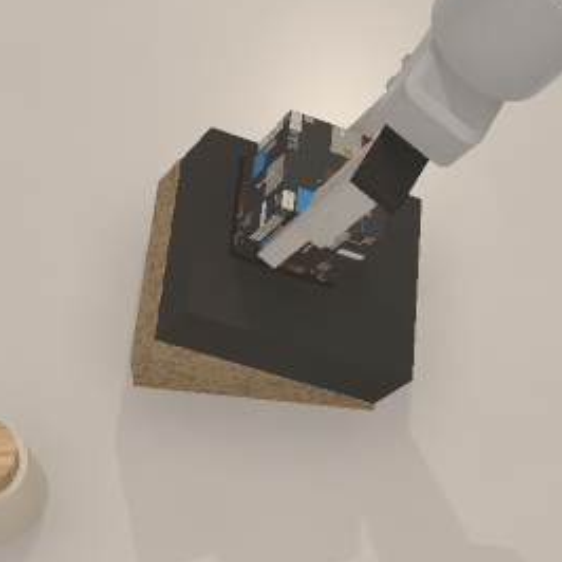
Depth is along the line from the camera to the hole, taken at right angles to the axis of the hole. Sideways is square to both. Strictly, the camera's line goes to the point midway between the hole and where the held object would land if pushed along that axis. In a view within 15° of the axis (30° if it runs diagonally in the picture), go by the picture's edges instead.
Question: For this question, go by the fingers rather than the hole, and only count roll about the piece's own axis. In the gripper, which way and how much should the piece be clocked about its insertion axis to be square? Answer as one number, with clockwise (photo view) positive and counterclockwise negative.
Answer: 24°
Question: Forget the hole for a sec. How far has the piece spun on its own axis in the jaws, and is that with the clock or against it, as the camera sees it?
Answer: 24 degrees against the clock
